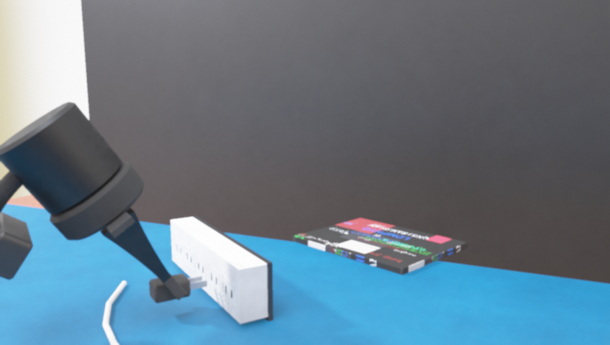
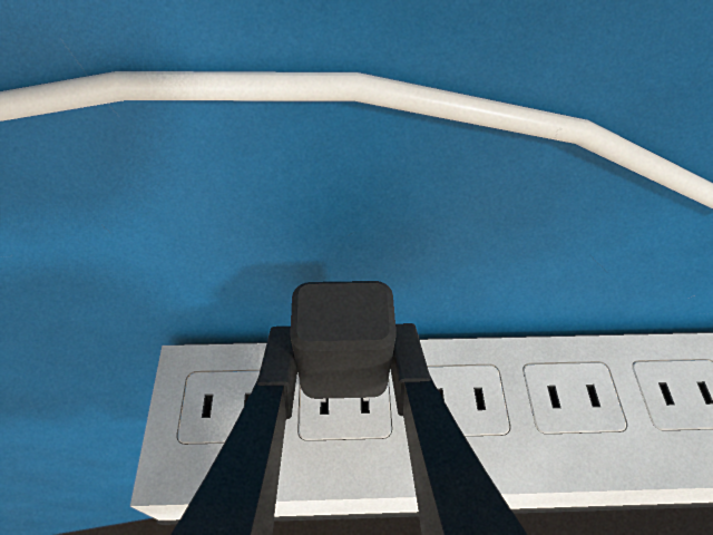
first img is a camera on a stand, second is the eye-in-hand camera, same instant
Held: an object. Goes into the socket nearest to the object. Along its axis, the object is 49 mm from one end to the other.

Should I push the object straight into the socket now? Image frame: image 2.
Yes. It's lined up and straight, so slide it straight in.
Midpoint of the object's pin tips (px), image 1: x=204, y=280
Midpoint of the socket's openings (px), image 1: x=213, y=279
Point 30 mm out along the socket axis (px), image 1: x=183, y=285
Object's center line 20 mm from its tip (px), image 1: x=184, y=285
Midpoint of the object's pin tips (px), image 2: x=344, y=391
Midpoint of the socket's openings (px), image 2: x=344, y=402
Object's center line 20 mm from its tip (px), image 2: x=343, y=364
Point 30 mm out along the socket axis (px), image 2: x=343, y=364
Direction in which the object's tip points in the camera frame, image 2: [-0.01, 0.56, 0.83]
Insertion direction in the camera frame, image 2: [-0.01, 0.56, 0.83]
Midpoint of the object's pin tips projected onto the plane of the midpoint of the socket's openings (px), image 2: x=344, y=402
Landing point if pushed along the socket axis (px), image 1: x=213, y=279
